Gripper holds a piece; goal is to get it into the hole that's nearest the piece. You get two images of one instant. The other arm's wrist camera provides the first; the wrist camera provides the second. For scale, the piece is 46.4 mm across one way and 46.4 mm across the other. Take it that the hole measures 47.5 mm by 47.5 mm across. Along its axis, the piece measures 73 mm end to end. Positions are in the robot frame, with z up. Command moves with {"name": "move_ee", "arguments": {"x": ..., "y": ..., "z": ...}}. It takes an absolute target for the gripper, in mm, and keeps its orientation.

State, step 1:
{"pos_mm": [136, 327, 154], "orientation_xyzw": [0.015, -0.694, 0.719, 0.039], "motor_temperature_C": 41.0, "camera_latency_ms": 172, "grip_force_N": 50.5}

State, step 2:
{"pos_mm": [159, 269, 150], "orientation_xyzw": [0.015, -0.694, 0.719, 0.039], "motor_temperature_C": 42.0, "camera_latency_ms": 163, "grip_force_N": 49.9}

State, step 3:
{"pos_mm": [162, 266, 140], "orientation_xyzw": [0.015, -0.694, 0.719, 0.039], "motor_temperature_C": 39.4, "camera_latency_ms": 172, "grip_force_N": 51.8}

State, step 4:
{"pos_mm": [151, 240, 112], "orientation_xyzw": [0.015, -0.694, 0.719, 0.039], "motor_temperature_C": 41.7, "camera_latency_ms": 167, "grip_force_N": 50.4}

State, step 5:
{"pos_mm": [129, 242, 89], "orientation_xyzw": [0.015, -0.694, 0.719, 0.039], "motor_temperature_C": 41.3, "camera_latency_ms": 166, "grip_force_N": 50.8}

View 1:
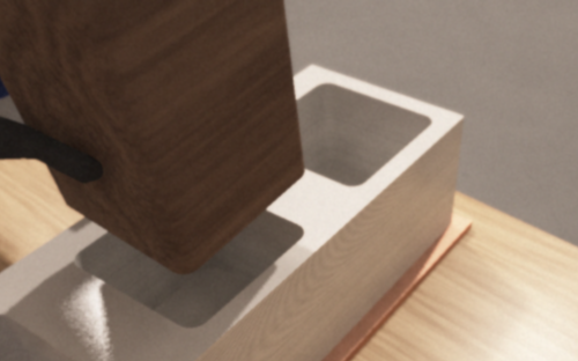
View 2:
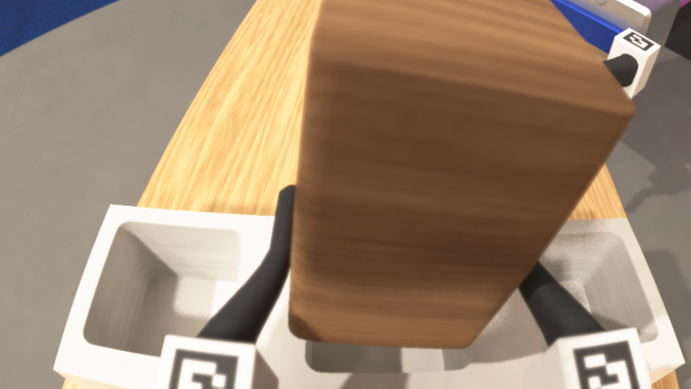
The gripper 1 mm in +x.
{"name": "move_ee", "arguments": {"x": 130, "y": 242, "z": 89}}
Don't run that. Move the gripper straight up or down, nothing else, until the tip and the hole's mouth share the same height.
{"name": "move_ee", "arguments": {"x": 129, "y": 242, "z": 71}}
